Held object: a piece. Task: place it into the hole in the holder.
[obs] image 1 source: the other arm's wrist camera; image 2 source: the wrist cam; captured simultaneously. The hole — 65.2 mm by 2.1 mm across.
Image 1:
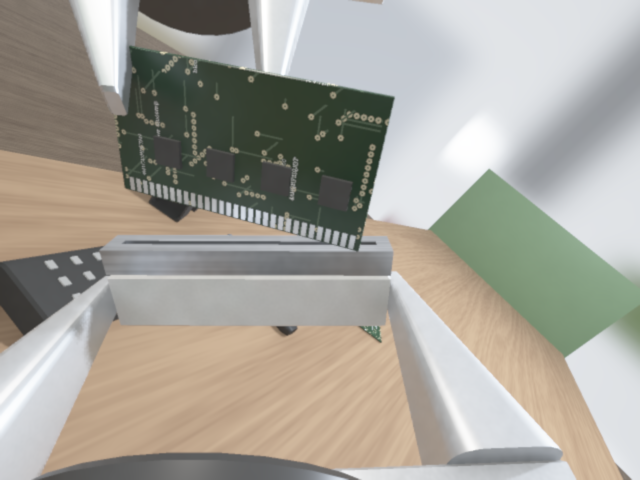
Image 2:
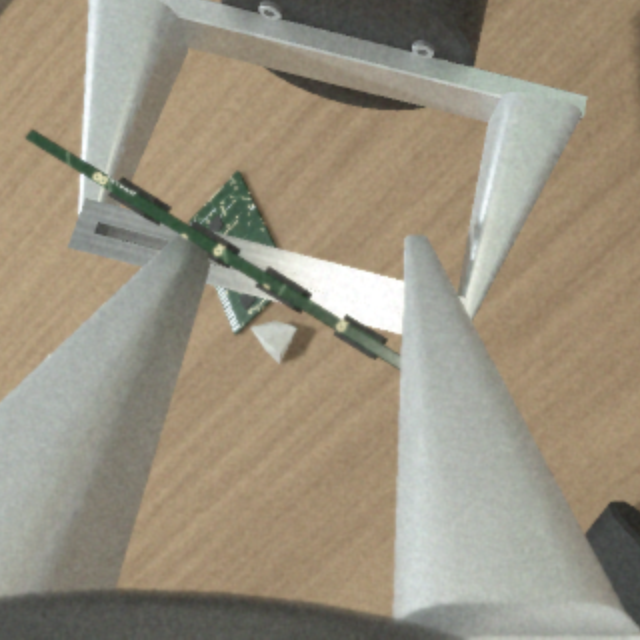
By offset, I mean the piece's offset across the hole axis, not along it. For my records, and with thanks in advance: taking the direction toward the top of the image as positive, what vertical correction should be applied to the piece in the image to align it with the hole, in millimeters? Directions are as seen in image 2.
+2.8 mm
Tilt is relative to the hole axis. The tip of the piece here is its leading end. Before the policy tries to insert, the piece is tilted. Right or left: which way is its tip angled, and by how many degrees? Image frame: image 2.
Right, 6.0 degrees
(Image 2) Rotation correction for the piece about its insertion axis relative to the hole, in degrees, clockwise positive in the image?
-16.3
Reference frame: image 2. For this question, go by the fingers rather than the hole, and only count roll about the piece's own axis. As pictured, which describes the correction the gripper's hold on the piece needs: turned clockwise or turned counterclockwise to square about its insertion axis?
It needs to be turned counterclockwise.
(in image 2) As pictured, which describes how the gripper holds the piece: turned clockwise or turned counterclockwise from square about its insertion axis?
It's held turned clockwise from square.
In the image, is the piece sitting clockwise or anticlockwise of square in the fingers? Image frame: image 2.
clockwise
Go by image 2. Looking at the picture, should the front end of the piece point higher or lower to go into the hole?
higher
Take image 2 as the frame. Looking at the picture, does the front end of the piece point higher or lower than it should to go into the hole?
lower
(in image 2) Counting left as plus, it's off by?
-3.0 mm
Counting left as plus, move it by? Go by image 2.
3.0 mm
